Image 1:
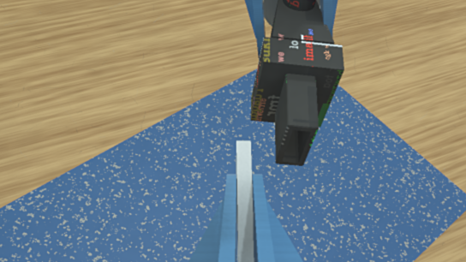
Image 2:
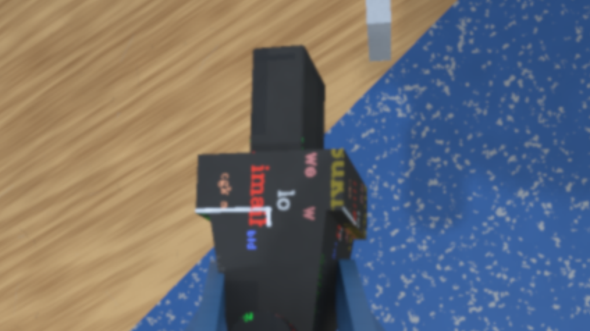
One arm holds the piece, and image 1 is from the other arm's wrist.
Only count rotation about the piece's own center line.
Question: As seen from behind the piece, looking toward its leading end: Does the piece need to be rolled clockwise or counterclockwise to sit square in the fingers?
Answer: clockwise
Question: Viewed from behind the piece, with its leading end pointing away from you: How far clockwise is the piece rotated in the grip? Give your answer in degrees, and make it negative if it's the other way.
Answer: -13
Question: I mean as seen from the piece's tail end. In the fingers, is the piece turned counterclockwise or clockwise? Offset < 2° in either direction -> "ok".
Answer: counterclockwise
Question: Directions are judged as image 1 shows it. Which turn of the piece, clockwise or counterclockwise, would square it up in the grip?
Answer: counterclockwise
